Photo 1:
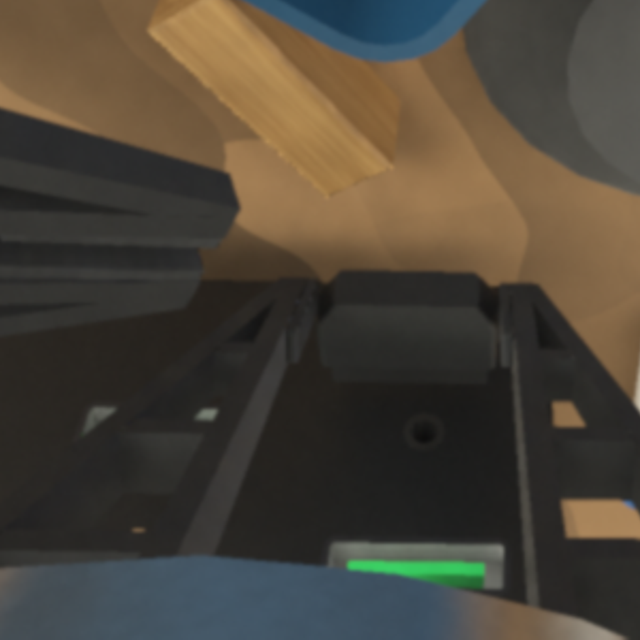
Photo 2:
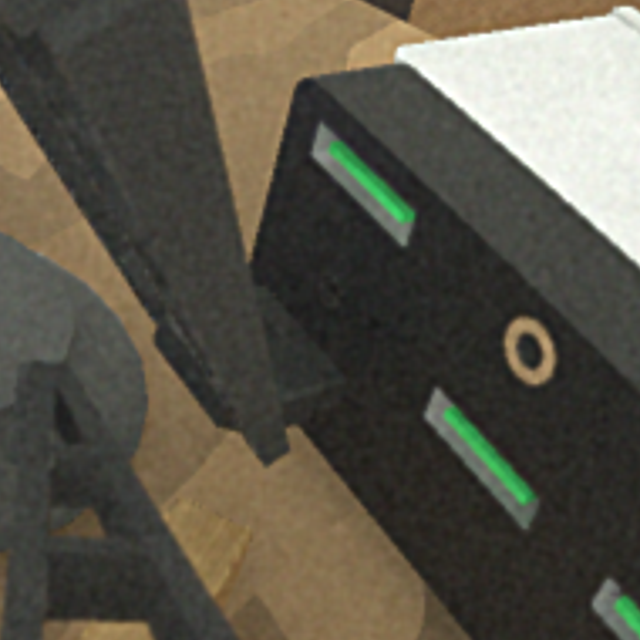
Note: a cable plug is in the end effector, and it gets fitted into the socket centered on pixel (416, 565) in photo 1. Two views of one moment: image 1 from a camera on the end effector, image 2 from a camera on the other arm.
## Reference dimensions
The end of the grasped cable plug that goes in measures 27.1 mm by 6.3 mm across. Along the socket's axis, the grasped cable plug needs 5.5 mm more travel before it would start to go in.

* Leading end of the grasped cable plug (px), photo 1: [411, 367]
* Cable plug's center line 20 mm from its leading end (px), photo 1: [408, 303]
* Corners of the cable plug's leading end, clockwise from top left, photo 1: [337, 351], [487, 353], [487, 384], [333, 382]
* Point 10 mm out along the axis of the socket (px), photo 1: [415, 535]
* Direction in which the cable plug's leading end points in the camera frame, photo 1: [-0.04, 0.69, 0.72]
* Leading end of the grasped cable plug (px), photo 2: [300, 343]
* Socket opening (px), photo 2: [361, 183]
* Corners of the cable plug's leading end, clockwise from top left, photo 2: [265, 284], [348, 379], [337, 405], [256, 310]
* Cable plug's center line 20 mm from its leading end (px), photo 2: [210, 365]
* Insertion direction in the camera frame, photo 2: [0.87, -0.17, 0.47]
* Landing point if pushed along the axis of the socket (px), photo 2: [324, 336]
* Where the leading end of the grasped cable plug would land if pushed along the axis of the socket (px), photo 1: [411, 385]
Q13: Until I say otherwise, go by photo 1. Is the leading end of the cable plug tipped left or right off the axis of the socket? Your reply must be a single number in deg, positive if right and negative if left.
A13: +1
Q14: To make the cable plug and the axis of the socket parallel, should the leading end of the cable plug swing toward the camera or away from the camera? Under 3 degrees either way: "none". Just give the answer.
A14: Toward
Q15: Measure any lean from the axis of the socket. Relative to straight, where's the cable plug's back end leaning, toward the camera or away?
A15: It's leaning toward the camera.
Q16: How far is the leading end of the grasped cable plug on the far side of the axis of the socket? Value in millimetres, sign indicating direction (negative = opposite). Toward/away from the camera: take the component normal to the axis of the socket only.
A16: +33
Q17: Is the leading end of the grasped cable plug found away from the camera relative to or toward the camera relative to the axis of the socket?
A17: Away
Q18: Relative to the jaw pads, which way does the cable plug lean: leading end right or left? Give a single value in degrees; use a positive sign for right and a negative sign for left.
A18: 0
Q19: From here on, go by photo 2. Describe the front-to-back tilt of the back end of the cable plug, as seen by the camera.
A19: Leaning toward the camera
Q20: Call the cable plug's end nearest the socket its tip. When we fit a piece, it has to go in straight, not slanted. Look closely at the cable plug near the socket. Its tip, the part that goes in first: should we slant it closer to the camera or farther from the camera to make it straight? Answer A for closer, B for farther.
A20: A
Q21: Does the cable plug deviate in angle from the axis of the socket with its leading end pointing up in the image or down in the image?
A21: Down
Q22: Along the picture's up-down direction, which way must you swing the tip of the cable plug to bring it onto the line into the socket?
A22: Upward
